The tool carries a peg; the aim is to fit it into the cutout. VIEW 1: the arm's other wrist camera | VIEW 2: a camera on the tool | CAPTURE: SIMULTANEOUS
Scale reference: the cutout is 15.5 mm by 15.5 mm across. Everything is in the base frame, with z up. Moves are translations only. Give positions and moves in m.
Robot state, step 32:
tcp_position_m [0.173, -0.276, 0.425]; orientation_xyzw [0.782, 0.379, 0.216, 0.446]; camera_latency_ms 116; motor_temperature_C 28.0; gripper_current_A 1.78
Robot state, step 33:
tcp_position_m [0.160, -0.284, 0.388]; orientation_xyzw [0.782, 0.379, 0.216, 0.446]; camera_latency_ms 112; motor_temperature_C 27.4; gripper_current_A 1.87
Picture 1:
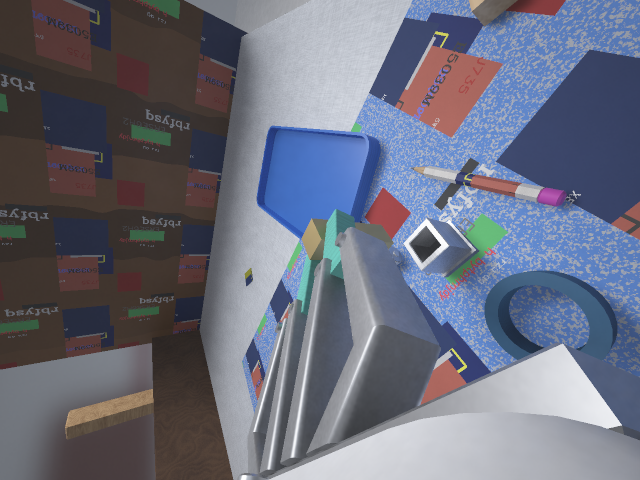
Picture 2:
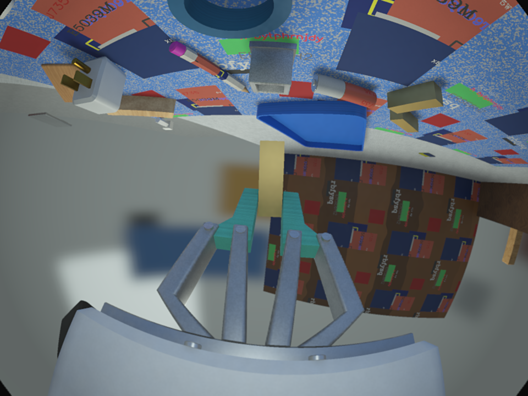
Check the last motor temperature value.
27.4 C
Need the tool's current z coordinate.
0.388 m
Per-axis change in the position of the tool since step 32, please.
[-0.013, -0.008, -0.037]
